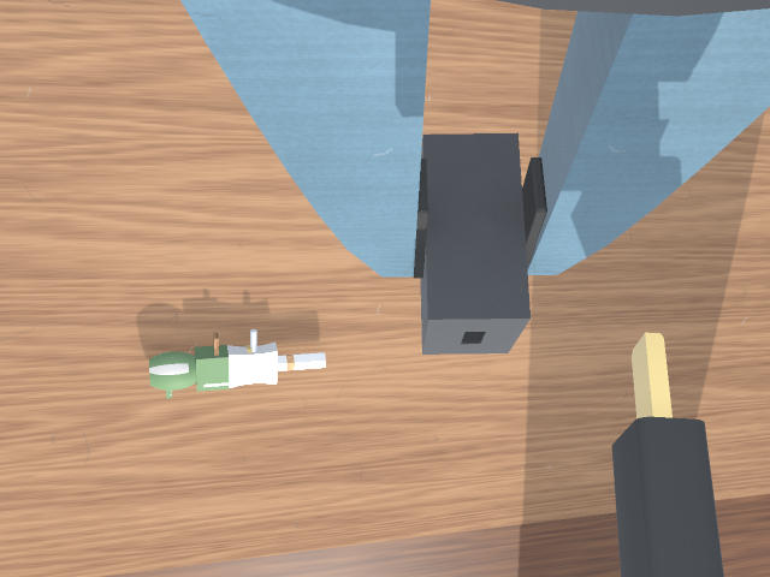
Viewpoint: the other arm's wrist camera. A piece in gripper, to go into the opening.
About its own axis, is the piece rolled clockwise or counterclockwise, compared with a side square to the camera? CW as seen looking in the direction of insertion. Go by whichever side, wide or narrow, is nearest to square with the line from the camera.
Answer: clockwise
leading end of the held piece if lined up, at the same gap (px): (473, 342)
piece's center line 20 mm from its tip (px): (656, 439)
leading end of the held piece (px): (646, 341)
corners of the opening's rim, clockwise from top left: (465, 332), (485, 331), (479, 343), (461, 344)
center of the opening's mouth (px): (472, 338)

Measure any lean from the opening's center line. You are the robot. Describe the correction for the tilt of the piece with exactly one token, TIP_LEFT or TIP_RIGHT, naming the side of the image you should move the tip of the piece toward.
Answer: TIP_LEFT

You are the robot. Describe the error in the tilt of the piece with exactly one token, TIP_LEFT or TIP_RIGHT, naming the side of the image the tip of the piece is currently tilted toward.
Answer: TIP_RIGHT

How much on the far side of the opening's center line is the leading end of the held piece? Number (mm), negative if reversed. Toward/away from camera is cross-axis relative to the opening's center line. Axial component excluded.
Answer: +8.1
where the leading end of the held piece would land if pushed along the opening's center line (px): (646, 336)

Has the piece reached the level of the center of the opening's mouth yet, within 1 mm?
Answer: yes

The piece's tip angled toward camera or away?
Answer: away

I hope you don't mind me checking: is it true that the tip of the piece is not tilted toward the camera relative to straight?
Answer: Yes
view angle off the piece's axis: 67°
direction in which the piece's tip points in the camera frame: [0.06, -0.89, 0.45]
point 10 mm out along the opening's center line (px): (475, 387)
